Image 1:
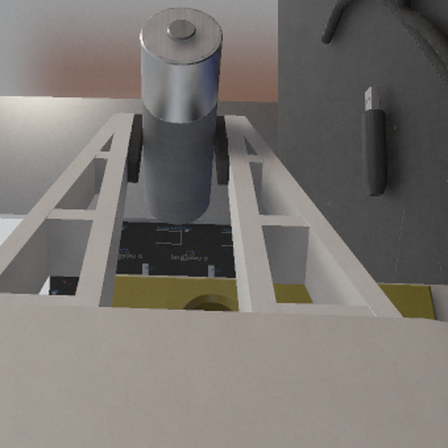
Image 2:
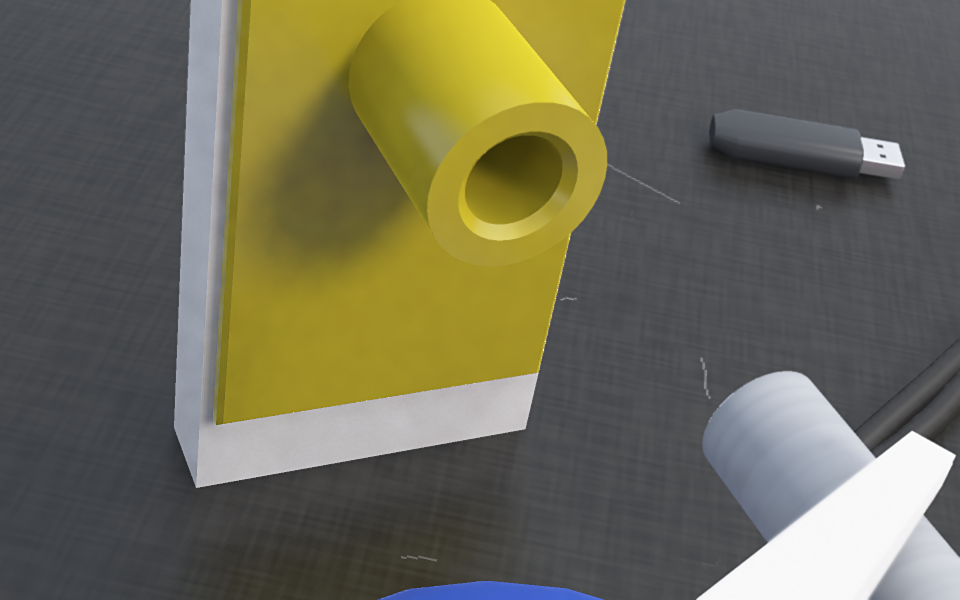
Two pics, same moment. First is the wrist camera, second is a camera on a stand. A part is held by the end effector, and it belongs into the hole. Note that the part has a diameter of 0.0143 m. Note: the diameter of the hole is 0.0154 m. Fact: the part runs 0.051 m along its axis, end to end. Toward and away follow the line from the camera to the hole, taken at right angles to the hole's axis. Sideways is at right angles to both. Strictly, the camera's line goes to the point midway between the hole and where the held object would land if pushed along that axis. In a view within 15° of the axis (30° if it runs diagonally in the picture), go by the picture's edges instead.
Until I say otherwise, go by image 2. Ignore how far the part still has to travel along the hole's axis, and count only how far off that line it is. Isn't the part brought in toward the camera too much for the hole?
Yes
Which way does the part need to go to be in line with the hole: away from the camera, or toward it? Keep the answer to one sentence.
It needs to go away from the camera.
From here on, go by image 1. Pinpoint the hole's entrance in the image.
[212, 325]
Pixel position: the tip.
[177, 197]
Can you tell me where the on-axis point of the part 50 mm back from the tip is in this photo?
[181, 33]
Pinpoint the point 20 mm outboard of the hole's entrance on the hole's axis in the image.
[216, 290]
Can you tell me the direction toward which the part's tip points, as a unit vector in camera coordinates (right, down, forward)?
[0.02, 0.67, 0.75]
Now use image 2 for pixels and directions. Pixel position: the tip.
[757, 418]
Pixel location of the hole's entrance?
[518, 187]
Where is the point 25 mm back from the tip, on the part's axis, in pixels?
[887, 585]
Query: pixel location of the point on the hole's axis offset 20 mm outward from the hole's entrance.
[578, 270]
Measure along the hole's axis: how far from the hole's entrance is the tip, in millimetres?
61 mm
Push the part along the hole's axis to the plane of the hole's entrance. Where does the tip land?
[530, 125]
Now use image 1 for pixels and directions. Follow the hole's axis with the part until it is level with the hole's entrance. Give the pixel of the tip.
[174, 324]
